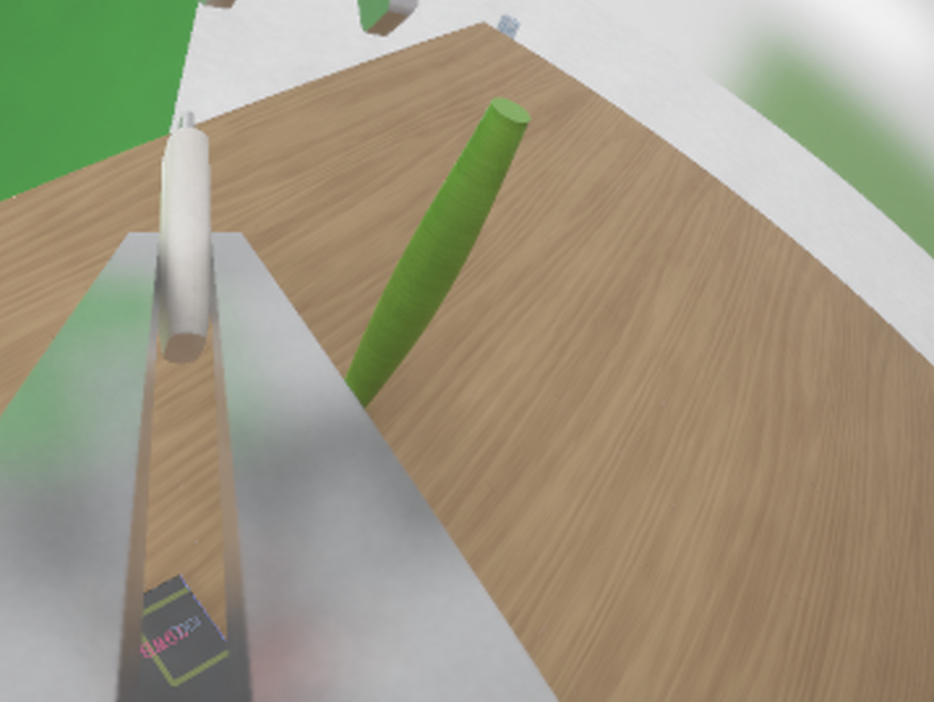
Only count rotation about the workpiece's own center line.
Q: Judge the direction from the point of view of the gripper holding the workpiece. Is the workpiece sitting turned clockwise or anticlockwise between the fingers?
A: Clockwise
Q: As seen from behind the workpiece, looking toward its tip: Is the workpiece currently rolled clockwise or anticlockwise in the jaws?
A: Clockwise
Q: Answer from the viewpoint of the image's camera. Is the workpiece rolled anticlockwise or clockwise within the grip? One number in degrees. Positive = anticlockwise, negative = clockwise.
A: -11
